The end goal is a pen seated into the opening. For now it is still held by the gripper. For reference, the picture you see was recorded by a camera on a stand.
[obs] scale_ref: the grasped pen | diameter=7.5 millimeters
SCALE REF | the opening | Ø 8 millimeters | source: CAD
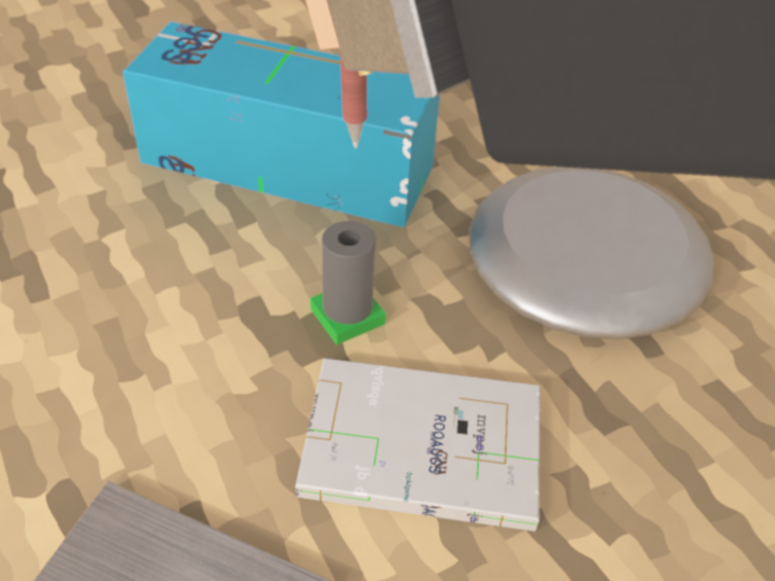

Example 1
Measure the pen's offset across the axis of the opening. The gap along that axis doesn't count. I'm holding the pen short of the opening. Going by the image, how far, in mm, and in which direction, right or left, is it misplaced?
1.7 mm, right
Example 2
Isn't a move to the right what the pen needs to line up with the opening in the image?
No
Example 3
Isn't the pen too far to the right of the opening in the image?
Yes
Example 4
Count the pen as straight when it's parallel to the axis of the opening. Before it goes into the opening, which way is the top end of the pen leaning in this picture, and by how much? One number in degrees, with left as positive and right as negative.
2°
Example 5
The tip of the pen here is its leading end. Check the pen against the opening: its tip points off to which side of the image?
Right
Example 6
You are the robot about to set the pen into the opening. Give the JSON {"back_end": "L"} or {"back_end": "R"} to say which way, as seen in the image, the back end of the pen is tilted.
{"back_end": "L"}
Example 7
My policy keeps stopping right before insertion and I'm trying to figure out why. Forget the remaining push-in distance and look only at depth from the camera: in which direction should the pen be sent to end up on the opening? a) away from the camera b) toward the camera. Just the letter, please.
a
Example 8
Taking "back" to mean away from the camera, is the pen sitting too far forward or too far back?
too far forward
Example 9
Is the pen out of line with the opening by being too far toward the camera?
Yes
